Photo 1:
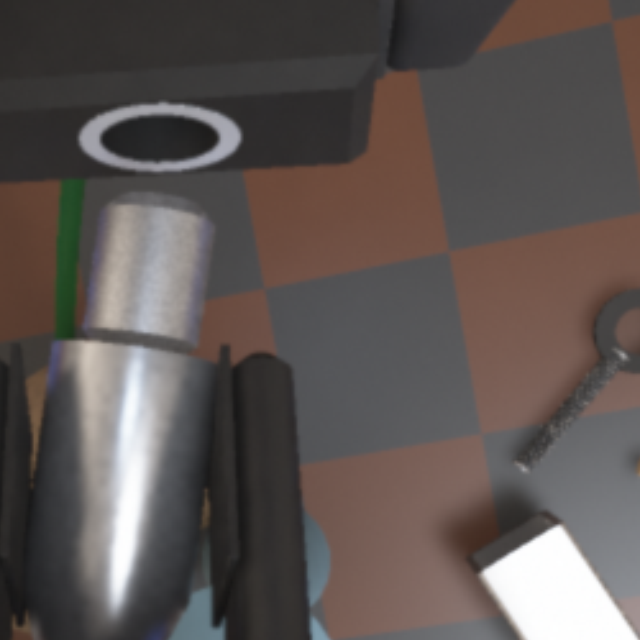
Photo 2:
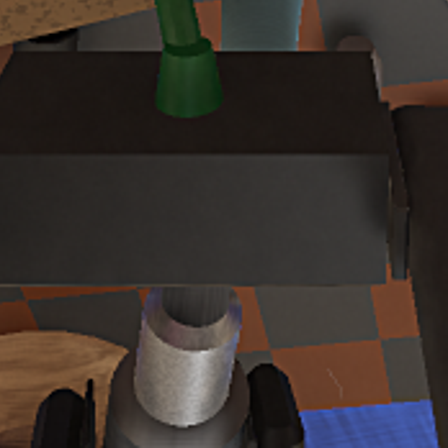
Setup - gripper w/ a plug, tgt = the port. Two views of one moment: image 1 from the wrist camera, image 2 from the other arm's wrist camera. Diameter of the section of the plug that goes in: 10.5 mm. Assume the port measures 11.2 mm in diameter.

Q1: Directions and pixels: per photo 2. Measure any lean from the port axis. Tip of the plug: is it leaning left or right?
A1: Right.
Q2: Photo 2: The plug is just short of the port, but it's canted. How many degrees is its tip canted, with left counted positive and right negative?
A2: -8°
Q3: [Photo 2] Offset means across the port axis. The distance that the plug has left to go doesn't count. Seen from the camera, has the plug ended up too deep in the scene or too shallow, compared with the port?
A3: Too shallow
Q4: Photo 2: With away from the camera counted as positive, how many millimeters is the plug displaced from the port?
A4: -1.6 mm
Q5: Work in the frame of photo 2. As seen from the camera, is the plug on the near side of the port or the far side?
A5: near
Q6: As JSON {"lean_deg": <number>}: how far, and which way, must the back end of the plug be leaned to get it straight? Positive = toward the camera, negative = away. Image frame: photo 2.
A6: {"lean_deg": 8}
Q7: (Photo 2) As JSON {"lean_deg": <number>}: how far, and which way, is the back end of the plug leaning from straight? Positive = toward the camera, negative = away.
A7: {"lean_deg": -8}
